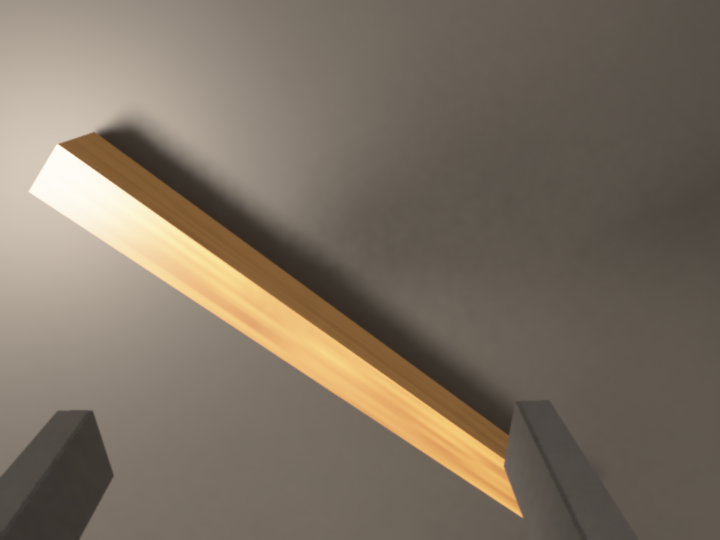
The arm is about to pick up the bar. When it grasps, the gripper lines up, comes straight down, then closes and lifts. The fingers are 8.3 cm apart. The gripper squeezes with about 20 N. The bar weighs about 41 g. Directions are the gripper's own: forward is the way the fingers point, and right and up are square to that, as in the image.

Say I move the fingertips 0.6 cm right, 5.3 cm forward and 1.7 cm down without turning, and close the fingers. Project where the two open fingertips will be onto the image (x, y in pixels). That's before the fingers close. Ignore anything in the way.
(213, 356) and (470, 351)

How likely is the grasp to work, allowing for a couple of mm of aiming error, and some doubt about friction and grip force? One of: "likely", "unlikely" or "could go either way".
could go either way

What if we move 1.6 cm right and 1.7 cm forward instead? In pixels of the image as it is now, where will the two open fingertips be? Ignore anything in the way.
(205, 387) and (552, 380)

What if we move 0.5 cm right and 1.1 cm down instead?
(140, 480) and (525, 471)

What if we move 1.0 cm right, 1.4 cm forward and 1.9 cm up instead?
(159, 327) and (543, 320)

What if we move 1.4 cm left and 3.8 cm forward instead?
(116, 339) and (415, 334)
